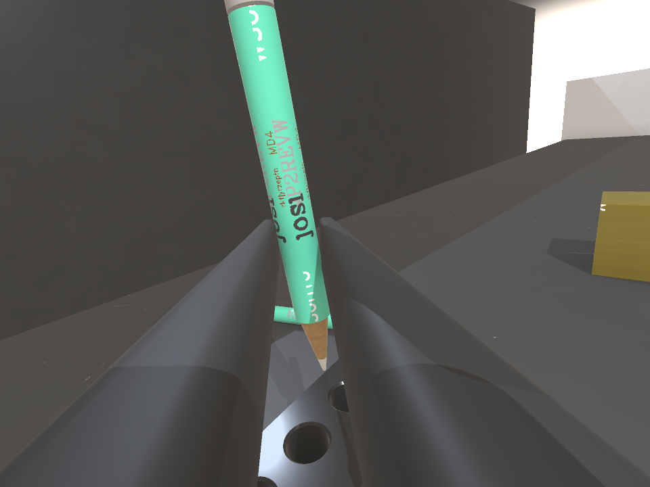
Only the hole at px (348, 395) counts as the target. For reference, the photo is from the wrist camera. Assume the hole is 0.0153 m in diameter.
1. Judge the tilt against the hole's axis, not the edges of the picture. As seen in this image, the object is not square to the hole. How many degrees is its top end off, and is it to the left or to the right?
3 degrees, to the left
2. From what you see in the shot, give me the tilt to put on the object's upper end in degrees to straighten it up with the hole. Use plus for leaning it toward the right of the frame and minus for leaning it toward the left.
3°
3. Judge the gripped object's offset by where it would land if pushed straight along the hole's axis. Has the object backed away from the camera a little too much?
Yes
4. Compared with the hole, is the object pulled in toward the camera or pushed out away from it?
Pushed out
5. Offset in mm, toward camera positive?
-4.7 mm
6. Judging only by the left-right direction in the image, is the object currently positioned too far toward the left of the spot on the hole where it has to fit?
Yes
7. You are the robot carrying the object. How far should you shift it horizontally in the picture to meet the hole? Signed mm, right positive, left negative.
+8.2 mm
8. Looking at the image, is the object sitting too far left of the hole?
Yes
